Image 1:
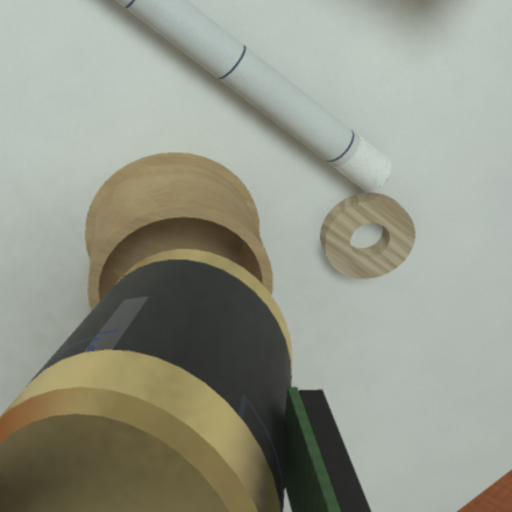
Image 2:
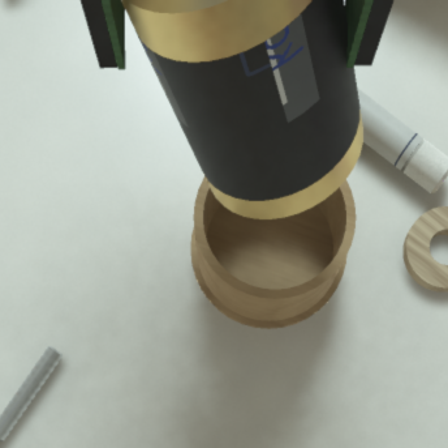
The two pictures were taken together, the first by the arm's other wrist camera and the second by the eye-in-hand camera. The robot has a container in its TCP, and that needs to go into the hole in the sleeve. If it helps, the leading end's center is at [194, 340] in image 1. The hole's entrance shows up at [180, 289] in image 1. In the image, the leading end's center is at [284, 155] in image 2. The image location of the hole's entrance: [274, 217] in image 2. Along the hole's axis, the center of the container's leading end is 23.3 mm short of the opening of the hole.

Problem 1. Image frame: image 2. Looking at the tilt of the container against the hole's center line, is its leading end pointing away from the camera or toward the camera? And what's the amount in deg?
Toward, 13 degrees

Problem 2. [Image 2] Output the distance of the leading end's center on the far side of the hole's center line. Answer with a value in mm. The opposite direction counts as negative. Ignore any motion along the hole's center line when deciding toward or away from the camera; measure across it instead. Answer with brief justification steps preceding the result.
Image 2: leading end at [284, 155], hole at [274, 217]
Image 1: leading end at [194, 340], hole at [180, 289]
Let g be the gap along the axis, d the offset away from image 2's camera, and s the offset to the right in image 2
s ≈ -0.5 mm
In image 2 it looks 14.1 mm out along the axis: 0.39 g + 0.92 d = 14.1
In image 1 it looks 10.1 mm out along the axis: 0.62 g - 0.74 d + 0.26 s = 10.1
Solving: g = 23.1 mm, d = 5.5 mm
=> 5.5

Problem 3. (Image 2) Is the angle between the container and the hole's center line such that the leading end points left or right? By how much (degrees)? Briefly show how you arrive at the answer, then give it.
Leading end at [284, 155]
30 mm back along its center line: [251, 48]
If it were straight, that would be at [297, 79]
The difference has a component of 52.1 px left
At about 4.94 px/mm, that's 52.1 / 4.94 = 10.5 mm
Its rear end leans asin(10.5 / 30) = 20° that way, so its leading end points right
=> Right, 20 degrees
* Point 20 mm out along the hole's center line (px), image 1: [189, 350]
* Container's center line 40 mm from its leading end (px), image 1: [141, 469]
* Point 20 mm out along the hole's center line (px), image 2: [281, 184]
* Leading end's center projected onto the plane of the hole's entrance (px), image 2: [276, 197]
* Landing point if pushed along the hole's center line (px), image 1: [183, 270]
